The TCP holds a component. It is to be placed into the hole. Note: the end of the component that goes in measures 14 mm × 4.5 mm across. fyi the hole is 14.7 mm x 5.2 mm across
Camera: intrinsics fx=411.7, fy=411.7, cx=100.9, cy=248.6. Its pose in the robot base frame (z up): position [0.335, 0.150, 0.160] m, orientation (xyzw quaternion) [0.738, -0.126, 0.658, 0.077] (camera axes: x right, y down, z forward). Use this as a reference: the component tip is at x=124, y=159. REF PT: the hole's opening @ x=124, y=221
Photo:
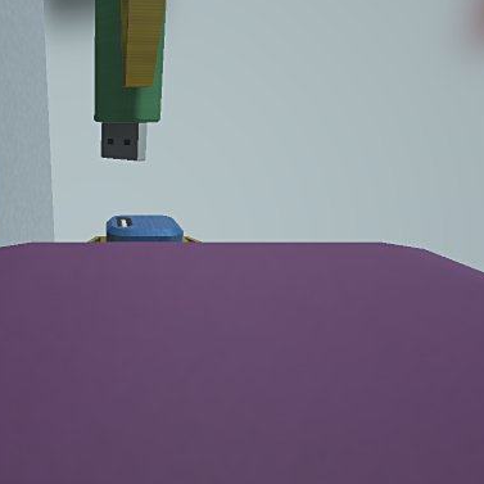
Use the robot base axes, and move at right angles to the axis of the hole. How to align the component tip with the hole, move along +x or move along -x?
+x

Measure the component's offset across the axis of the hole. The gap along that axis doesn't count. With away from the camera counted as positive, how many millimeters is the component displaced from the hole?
-31.1 mm

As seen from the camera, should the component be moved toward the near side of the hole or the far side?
far

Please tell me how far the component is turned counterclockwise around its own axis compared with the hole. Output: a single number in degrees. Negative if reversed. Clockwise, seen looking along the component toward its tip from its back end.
+39

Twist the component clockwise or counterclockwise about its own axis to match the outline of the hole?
Clockwise

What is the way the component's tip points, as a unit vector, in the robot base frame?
[-0.01, -1.00, -0.10]

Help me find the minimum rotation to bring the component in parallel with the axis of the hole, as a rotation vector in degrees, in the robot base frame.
[-1, 0, 1]

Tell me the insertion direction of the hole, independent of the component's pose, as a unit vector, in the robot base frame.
[0.00, -1.00, -0.08]
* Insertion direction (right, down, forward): [0.00, 0.96, 0.29]
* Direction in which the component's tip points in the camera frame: [-0.01, 0.96, 0.28]
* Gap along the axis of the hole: 23.5 mm
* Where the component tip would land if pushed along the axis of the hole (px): x=123, y=247
